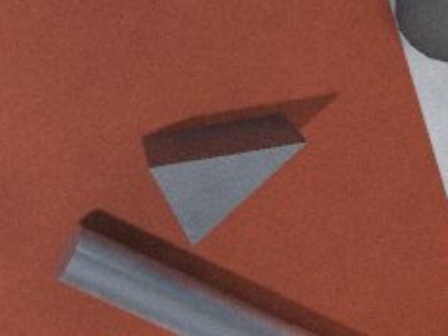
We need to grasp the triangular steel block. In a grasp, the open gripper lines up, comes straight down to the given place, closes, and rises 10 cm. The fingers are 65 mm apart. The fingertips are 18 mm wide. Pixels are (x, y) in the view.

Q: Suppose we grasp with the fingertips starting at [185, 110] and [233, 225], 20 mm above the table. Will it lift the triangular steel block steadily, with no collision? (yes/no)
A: yes
